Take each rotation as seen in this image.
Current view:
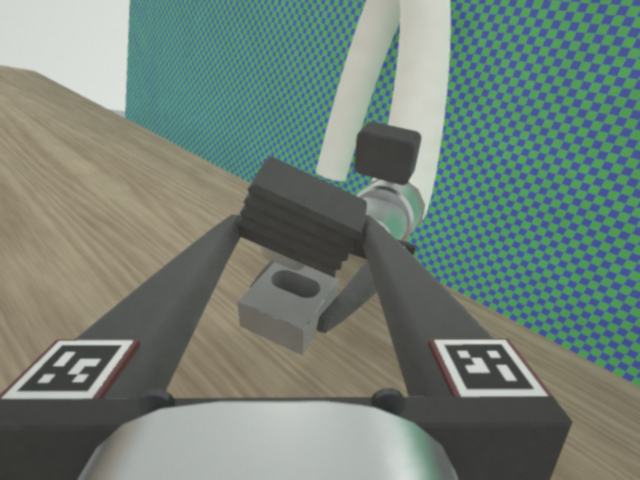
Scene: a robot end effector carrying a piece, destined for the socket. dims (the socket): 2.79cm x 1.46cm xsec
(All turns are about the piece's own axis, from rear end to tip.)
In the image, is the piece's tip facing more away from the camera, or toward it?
away

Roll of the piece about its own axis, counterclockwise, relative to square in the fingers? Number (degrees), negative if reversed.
-13
